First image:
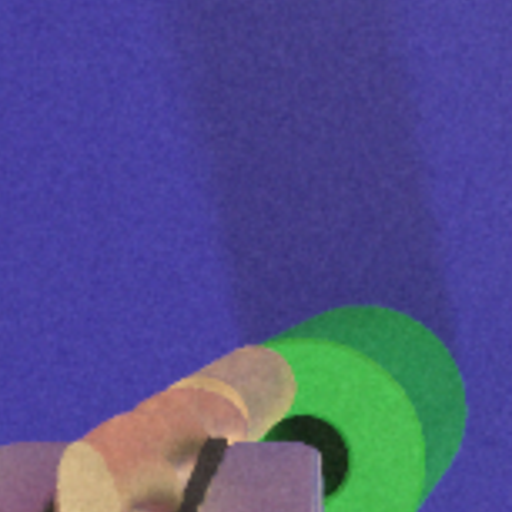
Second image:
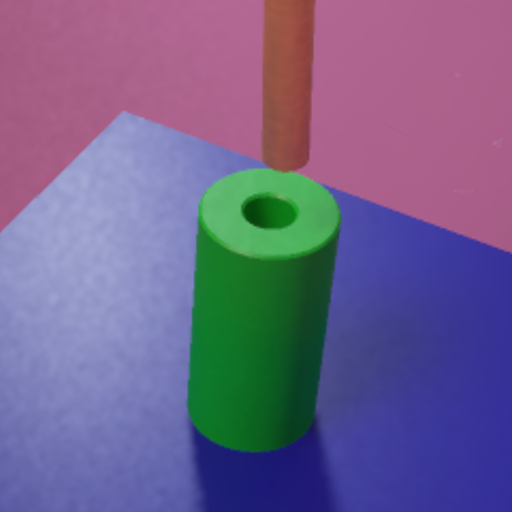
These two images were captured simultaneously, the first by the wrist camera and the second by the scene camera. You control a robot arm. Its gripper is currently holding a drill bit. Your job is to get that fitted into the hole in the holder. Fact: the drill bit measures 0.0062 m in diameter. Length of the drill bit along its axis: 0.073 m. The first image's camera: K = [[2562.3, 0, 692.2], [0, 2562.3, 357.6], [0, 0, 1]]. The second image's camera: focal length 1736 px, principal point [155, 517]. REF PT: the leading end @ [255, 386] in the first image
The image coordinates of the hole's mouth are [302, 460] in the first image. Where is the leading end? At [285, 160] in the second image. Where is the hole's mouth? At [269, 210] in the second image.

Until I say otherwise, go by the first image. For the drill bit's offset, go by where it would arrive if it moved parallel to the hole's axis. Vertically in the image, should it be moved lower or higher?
Lower
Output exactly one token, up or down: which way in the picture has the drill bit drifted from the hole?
up
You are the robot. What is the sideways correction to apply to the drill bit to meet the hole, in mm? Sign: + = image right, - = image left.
+1.3 mm
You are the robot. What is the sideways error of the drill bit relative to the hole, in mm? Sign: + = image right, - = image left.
-1.3 mm
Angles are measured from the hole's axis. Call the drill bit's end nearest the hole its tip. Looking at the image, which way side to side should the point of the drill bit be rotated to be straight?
Right
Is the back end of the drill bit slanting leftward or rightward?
It slants rightward.
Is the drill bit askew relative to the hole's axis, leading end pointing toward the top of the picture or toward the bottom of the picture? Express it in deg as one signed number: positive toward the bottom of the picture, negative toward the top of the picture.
1.4
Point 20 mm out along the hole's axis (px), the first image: [261, 495]
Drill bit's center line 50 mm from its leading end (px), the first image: [160, 454]
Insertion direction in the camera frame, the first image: [0.00, -0.09, 1.00]
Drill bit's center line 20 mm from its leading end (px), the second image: [288, 27]
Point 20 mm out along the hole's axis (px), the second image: [281, 89]
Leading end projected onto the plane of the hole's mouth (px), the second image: [276, 246]
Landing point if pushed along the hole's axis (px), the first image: [284, 368]
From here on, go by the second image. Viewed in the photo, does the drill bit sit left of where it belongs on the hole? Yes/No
No
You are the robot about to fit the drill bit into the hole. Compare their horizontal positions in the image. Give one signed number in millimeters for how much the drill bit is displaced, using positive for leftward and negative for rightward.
-1.4 mm
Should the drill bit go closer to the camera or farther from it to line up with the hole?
Farther
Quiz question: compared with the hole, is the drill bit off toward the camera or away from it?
Toward it
